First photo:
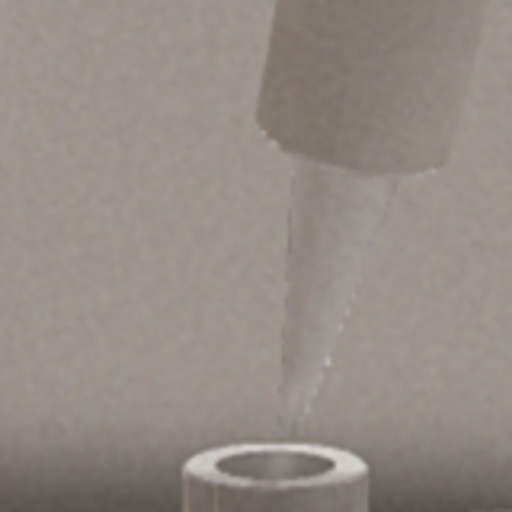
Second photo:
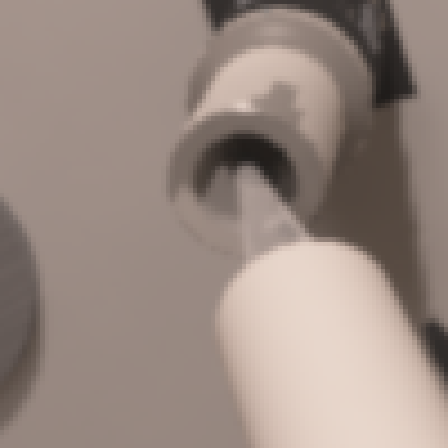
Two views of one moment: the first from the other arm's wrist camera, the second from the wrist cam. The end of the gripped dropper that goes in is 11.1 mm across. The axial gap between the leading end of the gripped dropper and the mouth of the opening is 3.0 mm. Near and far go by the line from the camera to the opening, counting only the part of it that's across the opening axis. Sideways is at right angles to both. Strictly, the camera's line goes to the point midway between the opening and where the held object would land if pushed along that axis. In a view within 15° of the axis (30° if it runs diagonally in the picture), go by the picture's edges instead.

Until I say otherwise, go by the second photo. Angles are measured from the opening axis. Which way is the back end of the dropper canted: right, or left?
It's canted right.
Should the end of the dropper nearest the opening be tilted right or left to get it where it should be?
right
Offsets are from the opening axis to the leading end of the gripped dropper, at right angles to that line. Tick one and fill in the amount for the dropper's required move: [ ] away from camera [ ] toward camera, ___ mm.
Away from camera, 2.2 mm
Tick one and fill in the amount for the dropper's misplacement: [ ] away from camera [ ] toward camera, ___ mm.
Toward camera, 2.2 mm
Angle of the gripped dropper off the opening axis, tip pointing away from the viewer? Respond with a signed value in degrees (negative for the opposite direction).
-4
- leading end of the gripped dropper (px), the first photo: (288, 432)
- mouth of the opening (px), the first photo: (275, 464)
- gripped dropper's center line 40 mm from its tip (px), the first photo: (369, 58)
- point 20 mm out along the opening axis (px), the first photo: (274, 269)
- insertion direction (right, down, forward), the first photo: [0.00, 0.97, 0.24]
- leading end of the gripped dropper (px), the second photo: (246, 173)
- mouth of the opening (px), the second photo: (245, 183)
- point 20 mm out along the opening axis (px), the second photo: (223, 236)
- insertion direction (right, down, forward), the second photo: [0.01, -0.23, 0.97]
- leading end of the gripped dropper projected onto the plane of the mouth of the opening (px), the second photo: (249, 166)
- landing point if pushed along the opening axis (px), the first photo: (288, 460)
